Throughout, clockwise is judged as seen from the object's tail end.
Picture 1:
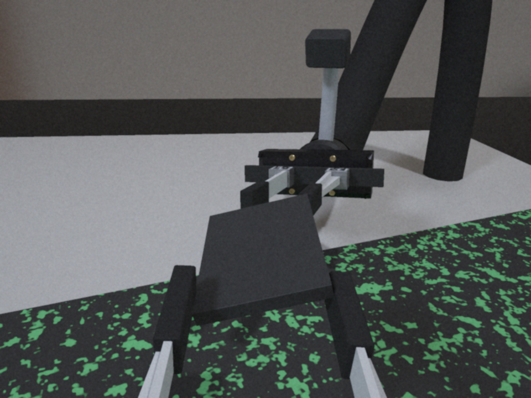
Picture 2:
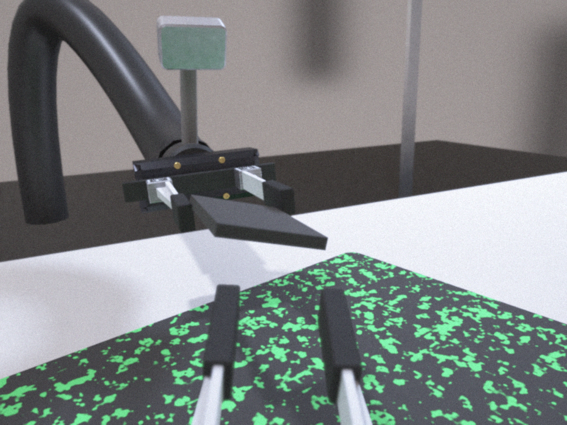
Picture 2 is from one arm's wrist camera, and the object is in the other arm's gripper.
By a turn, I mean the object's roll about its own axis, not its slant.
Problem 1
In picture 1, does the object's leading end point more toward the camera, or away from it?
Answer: Away
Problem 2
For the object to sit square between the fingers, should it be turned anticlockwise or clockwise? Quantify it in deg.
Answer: 18° clockwise
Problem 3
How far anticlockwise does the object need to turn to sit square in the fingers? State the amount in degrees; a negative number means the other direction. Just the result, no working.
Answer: -18
